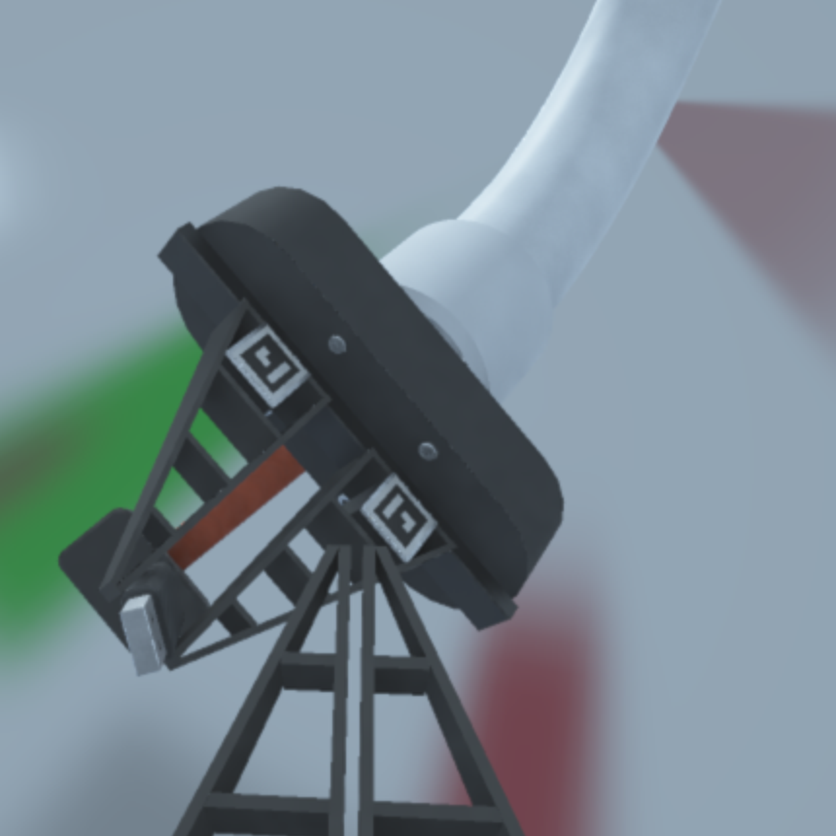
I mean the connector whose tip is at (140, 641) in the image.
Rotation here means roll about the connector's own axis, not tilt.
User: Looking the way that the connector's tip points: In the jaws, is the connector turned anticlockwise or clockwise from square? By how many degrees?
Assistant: 26° anticlockwise
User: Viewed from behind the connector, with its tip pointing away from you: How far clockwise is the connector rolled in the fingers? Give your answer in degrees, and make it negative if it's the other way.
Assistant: -26
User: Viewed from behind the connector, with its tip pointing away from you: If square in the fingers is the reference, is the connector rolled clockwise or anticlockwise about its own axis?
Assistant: anticlockwise
